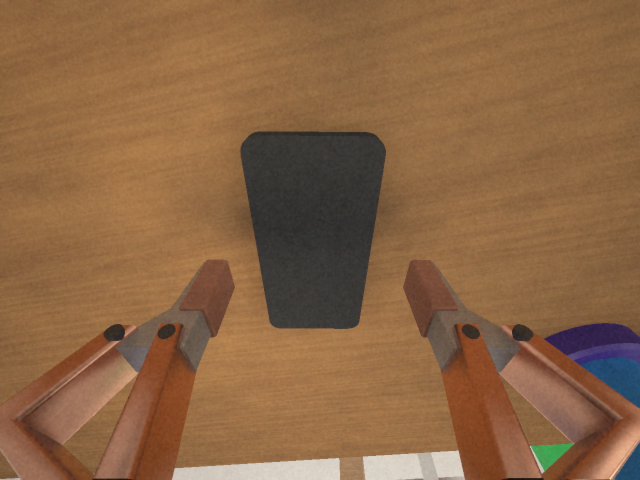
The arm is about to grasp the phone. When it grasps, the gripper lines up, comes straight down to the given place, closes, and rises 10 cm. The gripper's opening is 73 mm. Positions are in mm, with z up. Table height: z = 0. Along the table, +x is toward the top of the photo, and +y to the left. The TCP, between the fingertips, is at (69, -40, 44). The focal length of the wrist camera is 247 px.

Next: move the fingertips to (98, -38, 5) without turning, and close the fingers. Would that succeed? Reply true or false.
true
